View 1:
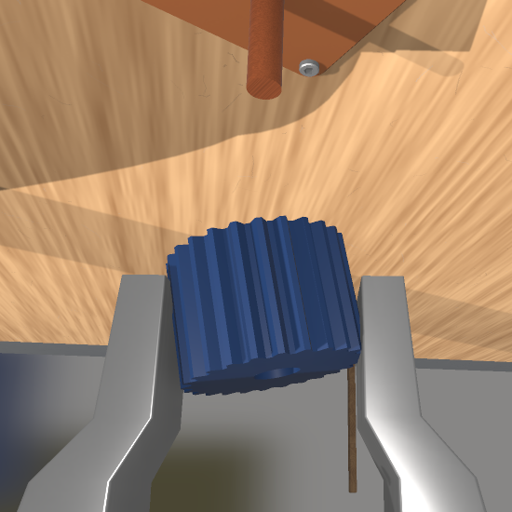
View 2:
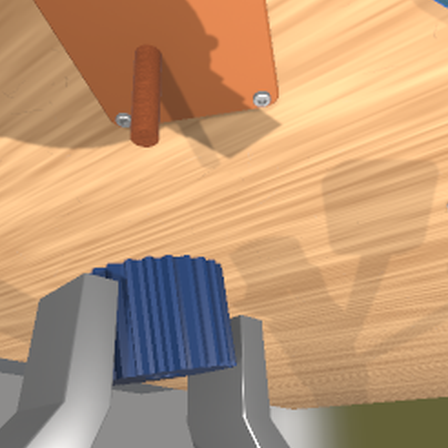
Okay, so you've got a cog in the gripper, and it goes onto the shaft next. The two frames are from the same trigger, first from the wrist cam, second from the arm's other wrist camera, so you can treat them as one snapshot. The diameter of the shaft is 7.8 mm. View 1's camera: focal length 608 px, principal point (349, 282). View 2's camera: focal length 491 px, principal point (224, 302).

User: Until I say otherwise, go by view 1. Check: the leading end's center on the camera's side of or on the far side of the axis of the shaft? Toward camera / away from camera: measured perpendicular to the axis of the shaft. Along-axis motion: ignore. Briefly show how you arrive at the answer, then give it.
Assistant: View 1: leading end at (256, 254), shaft at (264, 89)
View 2: leading end at (151, 277), shaft at (144, 138)
Let g be the gap along the axis, d the offset away from view 1's camera, and s the offset to the right in view 1
s ≈ -0.1 mm
In view 1 it looks 30.6 mm out along the axis: 0.81 g + 0.59 d = 30.6
In view 2 it looks 3.0 mm across the axis (right is positive): -0.62 d + 0.78 s = 3.0
Solving: g = 41.4 mm, d = -5.0 mm
=> Camera's side
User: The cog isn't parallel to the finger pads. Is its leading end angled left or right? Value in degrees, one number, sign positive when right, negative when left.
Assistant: -11
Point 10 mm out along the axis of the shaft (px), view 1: (262, 127)
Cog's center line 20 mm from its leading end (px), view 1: (273, 355)
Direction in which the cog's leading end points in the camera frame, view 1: [-0.20, -0.93, 0.29]
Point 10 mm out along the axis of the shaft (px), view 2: (143, 170)
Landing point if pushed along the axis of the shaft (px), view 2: (156, 130)
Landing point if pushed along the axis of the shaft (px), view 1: (264, 74)
